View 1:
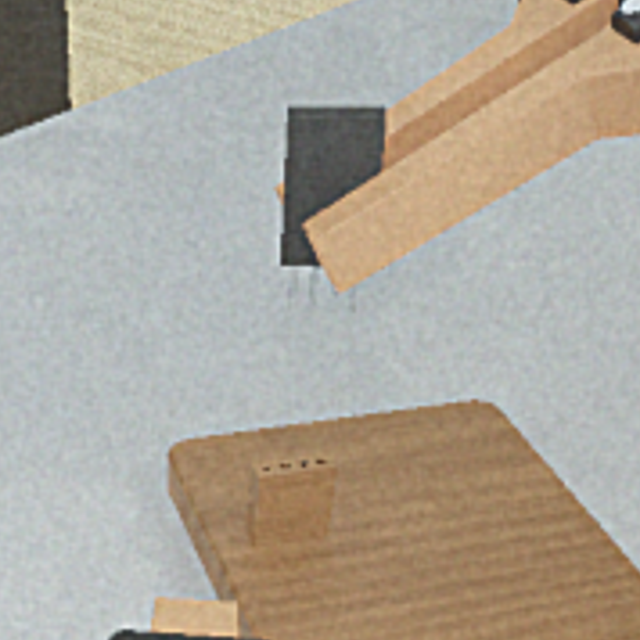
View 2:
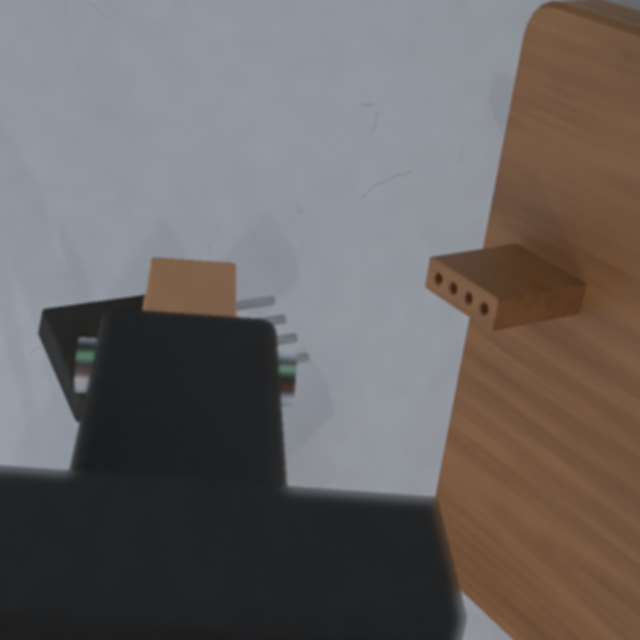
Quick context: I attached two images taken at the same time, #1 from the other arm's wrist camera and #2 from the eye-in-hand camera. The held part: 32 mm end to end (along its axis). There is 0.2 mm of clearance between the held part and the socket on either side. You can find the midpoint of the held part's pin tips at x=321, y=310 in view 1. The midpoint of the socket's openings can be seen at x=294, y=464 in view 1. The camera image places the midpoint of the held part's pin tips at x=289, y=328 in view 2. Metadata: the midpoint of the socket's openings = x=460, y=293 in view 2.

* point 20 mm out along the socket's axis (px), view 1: x=303, y=367
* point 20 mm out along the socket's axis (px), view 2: x=343, y=313
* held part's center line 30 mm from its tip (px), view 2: x=74, y=362
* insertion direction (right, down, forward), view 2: [0.89, -0.16, 0.42]
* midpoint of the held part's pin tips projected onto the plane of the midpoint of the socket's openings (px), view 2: x=471, y=296
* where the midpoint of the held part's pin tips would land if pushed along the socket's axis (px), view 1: x=305, y=461
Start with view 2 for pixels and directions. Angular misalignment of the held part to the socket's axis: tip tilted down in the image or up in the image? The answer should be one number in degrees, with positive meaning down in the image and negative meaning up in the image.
1
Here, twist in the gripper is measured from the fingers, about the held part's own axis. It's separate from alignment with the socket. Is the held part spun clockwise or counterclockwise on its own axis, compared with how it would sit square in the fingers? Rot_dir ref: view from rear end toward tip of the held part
clockwise
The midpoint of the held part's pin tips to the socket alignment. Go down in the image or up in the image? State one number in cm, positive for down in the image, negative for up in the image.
-0.07
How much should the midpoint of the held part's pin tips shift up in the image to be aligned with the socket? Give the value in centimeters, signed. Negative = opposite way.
0.07
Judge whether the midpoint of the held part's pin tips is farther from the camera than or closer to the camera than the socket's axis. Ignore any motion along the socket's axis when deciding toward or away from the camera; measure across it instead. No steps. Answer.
closer
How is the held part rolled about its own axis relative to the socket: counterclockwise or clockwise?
clockwise
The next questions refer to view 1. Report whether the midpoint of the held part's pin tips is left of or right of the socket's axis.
right
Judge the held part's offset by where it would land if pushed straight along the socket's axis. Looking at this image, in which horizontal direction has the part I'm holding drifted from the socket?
To the right.
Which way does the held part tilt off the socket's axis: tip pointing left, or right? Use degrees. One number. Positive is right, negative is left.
2
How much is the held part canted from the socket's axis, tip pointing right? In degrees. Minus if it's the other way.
2
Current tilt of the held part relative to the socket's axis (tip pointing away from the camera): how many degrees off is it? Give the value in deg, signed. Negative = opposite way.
1
